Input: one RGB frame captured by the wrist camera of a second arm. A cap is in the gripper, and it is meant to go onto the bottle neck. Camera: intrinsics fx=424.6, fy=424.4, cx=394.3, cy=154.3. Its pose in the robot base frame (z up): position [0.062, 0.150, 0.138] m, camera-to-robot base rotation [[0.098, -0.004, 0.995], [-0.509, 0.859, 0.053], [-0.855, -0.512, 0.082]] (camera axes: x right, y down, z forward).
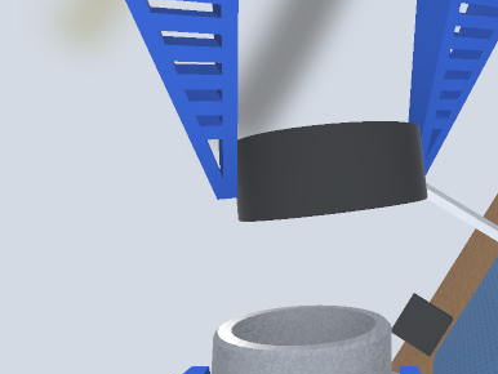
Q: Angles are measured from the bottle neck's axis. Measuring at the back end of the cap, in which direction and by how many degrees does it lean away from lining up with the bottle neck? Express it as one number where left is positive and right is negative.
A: +7°
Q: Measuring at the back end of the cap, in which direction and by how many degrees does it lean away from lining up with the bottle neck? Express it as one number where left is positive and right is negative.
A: +7°
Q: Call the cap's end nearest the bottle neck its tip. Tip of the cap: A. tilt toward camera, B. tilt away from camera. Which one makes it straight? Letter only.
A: A
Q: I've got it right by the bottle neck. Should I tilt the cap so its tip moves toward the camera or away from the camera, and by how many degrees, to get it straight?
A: Tip toward the camera, 2°
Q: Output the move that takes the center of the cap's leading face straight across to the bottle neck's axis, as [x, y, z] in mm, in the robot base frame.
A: [-0.8, 3.5, 6.0]
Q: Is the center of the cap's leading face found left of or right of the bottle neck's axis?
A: Right
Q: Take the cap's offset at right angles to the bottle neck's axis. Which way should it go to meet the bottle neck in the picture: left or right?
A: Left
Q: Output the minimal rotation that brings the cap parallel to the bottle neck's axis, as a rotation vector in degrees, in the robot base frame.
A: [6, 3, 3]
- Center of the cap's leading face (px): (336, 208)
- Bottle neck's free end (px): (306, 323)
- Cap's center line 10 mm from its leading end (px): (332, 170)
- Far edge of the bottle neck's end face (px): (308, 305)
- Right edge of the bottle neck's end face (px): (387, 320)
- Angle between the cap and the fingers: 28 degrees
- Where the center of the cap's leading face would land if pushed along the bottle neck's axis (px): (334, 323)
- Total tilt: 8 degrees
